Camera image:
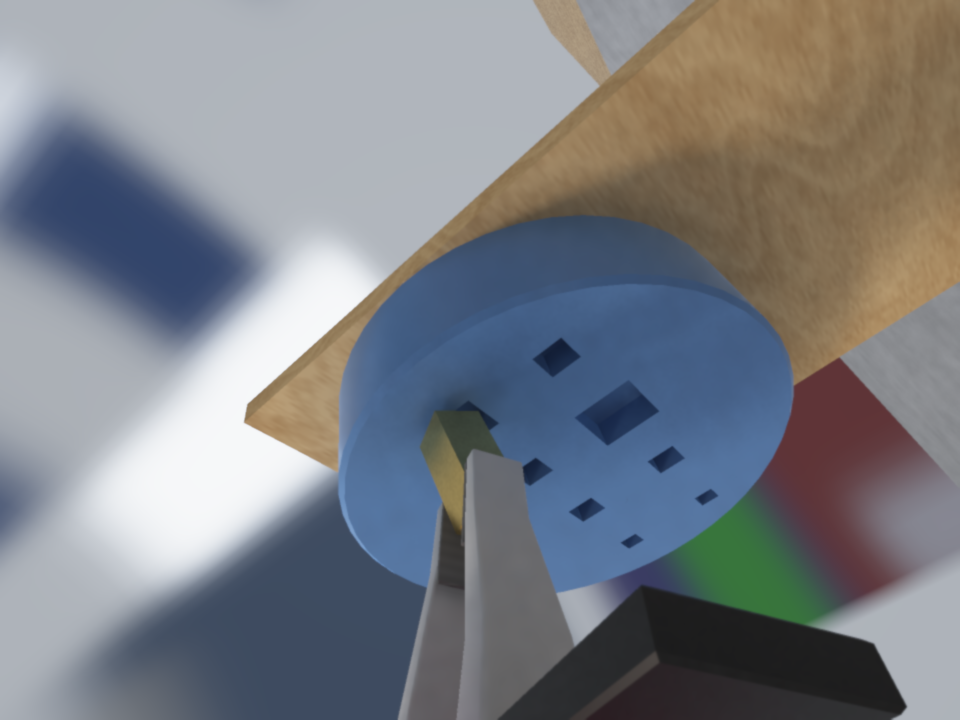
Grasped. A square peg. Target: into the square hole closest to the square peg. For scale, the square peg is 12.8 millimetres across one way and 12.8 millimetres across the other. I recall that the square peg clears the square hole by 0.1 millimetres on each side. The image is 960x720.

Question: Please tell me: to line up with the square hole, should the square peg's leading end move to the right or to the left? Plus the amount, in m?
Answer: Right, 0.005 m
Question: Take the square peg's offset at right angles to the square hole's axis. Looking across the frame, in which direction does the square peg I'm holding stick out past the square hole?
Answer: To the left.
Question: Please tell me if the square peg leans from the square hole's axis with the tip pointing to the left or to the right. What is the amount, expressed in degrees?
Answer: Left, 11.2°
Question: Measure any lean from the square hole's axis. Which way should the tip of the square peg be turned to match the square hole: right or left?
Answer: Right
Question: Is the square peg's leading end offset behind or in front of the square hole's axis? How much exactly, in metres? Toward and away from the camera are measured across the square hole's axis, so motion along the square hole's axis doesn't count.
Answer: In front, 0.003 m
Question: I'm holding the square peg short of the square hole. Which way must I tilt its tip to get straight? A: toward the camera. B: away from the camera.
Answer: B
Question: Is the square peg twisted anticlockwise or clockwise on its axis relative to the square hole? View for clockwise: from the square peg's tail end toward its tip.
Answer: Anticlockwise
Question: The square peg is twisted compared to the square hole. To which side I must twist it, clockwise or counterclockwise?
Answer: Clockwise
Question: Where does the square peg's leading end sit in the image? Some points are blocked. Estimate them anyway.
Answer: (448, 427)
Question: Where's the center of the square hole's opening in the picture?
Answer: (465, 425)
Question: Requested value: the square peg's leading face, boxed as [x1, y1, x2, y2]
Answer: [422, 410, 473, 442]
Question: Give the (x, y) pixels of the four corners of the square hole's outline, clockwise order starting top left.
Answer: (431, 428), (468, 400), (499, 423), (463, 449)
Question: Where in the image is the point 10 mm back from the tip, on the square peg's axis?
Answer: (461, 454)
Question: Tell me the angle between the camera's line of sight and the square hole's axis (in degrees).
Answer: 46.4°
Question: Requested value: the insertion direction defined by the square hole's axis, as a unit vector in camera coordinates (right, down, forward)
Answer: [-0.18, -0.62, 0.77]
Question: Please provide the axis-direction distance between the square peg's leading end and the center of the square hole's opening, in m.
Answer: 0.002 m
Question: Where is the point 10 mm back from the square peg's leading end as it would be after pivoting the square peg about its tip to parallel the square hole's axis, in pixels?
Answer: (453, 455)
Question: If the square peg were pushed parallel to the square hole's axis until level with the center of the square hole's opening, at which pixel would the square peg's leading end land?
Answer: (447, 423)
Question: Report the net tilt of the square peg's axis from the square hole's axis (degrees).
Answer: 11.4°
